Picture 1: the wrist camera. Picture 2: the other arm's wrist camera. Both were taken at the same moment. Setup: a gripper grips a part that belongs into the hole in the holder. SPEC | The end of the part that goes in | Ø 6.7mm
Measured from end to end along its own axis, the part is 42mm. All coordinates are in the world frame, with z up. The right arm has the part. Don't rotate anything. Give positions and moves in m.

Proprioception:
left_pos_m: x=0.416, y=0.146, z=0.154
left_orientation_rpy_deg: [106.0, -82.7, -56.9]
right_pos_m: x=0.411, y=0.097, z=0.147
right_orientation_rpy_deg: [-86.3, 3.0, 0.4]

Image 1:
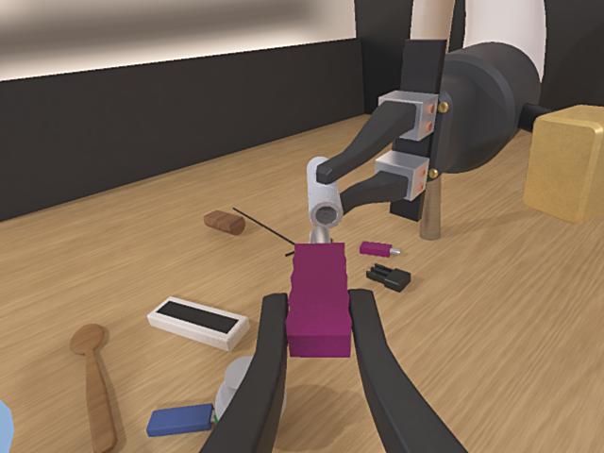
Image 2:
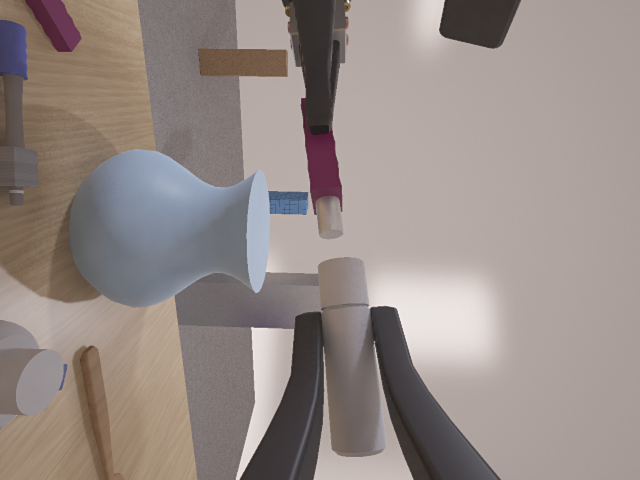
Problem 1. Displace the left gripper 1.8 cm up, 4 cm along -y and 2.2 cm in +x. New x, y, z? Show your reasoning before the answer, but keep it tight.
Now at x=0.416, y=0.146, z=0.154
Move by x=0.022, y=-0.040, z=0.018
x: 0.416 + 0.022 = 0.438
y: 0.146 - 0.040 = 0.106
z: 0.154 + 0.018 = 0.172
=> x=0.438, y=0.106, z=0.172
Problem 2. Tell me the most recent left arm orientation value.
[106.0, -82.7, -56.9]
